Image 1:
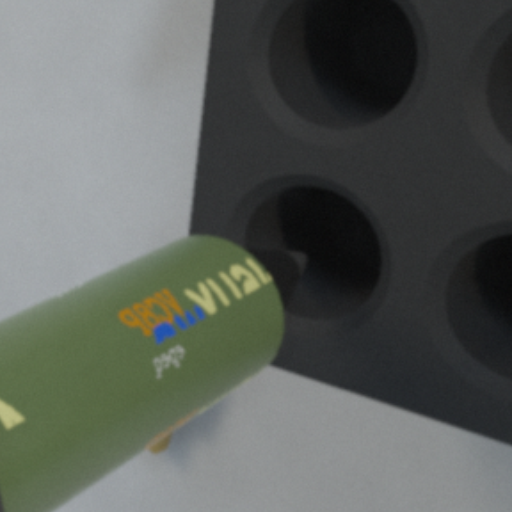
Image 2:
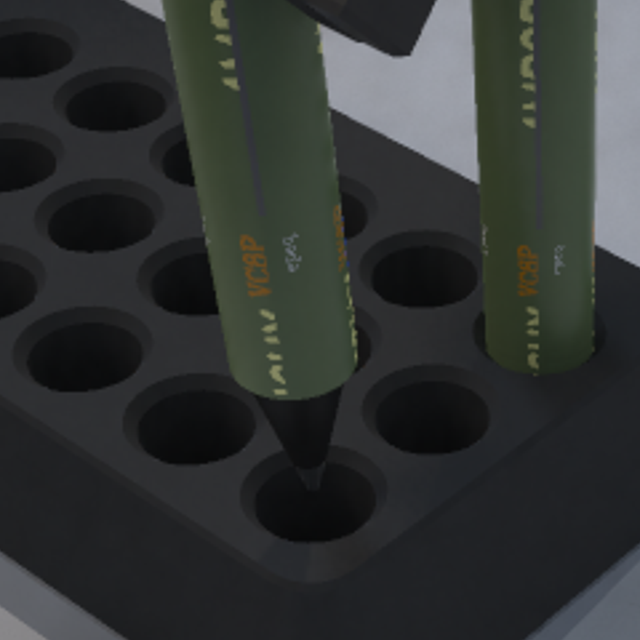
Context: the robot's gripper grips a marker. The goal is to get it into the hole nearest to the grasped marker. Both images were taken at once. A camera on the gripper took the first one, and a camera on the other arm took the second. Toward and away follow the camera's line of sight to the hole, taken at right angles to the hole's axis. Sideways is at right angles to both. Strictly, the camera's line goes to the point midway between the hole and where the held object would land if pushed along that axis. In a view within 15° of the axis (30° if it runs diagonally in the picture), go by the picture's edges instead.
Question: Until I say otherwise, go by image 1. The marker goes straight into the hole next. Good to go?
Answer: Yes. It's lined up and straight, so push it straight in.
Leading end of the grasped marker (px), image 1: [300, 259]
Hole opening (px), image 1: [303, 257]
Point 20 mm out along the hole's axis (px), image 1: [233, 296]
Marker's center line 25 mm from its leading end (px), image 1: [209, 309]
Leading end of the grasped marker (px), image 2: [313, 487]
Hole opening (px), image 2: [313, 492]
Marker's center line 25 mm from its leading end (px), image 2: [293, 358]
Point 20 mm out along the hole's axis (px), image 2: [299, 391]
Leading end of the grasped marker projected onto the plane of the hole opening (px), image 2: [313, 492]
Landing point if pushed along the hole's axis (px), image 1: [303, 257]
